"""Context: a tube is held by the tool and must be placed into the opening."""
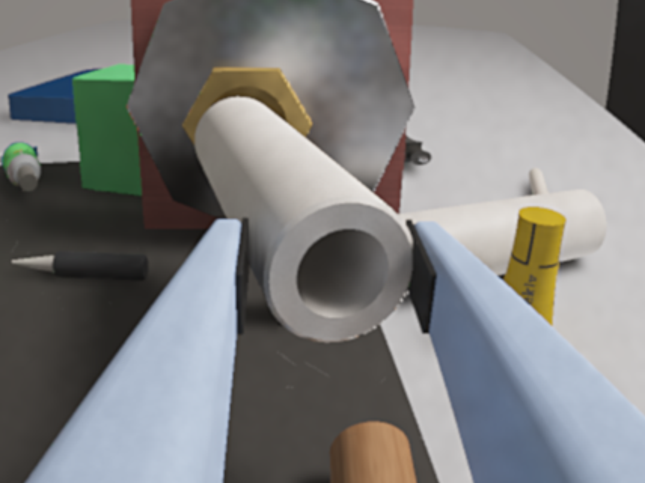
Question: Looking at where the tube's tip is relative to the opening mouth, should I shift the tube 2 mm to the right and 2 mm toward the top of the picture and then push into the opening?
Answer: Not yet. That move goes the wrong way. Tilt the tube's back end 13° to the left and 3° toward the bottom of the picture, pivoting on its tip. Shift the tube 2 mm to the right and 2 mm toward the bottom of the picture. Then push it straight in.
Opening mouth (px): (246, 125)
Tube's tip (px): (237, 139)
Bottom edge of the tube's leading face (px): (238, 180)
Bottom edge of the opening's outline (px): (247, 163)
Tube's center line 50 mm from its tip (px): (267, 177)
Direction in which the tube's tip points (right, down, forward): [-0.23, -0.38, 0.90]
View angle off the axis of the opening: 15°
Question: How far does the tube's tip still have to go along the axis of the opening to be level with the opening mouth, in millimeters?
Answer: Can't tell exactly when looking along the axis: probably 20 to 47 mm. A side view would help.
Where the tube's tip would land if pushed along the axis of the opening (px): (242, 120)
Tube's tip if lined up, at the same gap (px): (242, 145)
